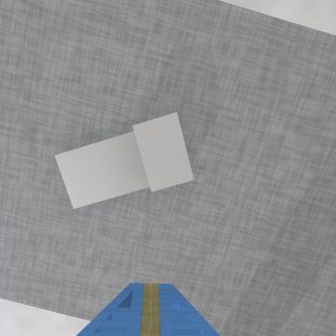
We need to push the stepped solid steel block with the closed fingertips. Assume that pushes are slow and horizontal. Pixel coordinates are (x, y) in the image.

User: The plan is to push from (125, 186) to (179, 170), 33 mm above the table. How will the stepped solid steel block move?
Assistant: It slides, and turns counterclockwise by about 40° (seen from above).
